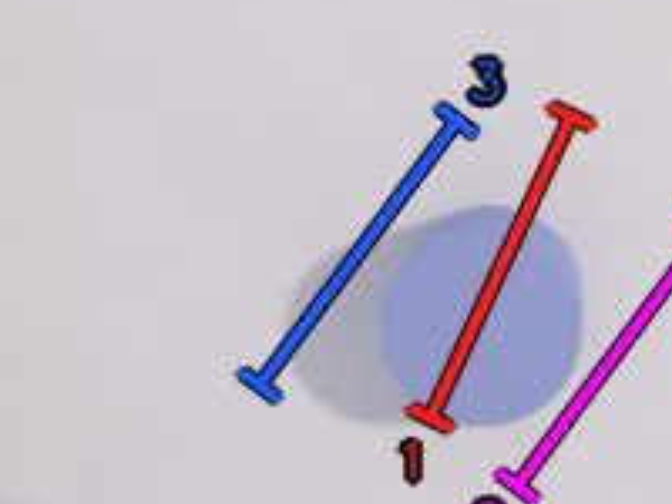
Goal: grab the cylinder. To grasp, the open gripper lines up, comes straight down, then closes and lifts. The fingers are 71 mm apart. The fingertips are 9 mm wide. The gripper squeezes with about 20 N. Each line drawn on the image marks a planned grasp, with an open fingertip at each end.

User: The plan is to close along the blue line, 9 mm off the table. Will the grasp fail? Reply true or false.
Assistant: true
